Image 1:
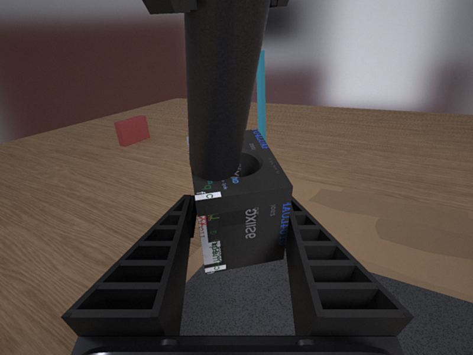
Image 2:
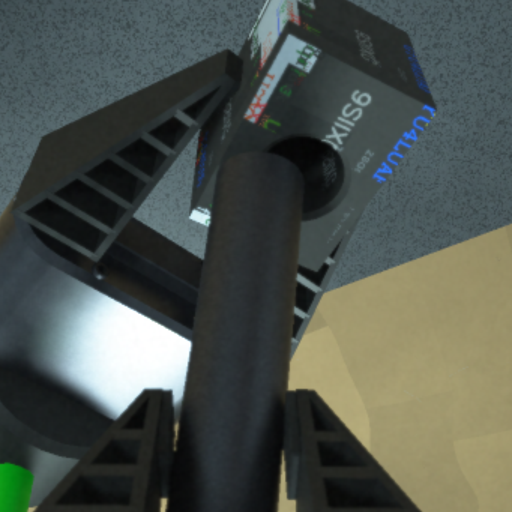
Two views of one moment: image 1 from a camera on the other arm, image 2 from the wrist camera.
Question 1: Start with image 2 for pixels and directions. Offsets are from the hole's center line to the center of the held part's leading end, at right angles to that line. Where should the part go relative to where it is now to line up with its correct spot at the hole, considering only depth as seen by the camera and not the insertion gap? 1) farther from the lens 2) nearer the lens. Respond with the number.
1
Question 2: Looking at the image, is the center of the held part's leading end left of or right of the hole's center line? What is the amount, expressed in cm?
left, 0.87 cm
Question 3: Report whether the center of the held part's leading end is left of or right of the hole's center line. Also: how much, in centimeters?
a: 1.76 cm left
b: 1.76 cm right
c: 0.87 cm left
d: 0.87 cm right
c
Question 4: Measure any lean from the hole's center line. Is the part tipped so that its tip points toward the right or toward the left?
Its tip points toward the right.
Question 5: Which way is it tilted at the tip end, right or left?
right
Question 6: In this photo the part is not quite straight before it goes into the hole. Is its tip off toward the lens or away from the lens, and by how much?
Toward the lens, 18°
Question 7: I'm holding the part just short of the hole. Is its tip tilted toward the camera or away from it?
Toward the camera.
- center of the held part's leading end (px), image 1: [214, 161]
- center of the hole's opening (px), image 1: [235, 161]
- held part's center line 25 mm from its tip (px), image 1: [218, 108]
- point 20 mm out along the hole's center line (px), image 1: [234, 113]
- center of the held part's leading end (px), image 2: [260, 182]
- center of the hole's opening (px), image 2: [300, 179]
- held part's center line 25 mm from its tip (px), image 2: [248, 282]
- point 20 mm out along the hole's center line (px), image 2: [304, 234]
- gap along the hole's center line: 0.32 cm
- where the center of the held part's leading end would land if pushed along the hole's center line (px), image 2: [260, 174]
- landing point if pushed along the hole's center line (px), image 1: [215, 168]
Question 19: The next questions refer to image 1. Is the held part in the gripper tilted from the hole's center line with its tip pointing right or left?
left
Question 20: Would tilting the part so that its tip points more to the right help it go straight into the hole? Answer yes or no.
yes
